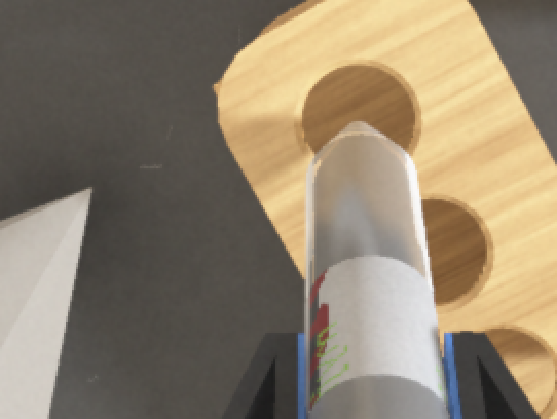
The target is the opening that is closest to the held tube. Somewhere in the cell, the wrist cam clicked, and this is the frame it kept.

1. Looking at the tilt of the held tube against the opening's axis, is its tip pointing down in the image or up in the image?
Up
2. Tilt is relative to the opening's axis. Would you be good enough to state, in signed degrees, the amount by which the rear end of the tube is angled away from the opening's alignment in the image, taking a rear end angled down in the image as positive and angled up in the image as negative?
+20°
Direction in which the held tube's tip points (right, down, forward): [0.01, -0.54, 0.84]
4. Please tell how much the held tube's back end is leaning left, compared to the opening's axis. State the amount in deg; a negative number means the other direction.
-4
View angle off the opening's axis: 10°
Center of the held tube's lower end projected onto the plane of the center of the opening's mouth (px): (358, 128)
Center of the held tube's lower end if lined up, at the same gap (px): (357, 126)
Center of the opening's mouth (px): (357, 122)
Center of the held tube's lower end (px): (357, 132)
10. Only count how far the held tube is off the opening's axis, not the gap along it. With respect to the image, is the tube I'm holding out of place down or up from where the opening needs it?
down
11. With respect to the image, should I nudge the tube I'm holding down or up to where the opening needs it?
up
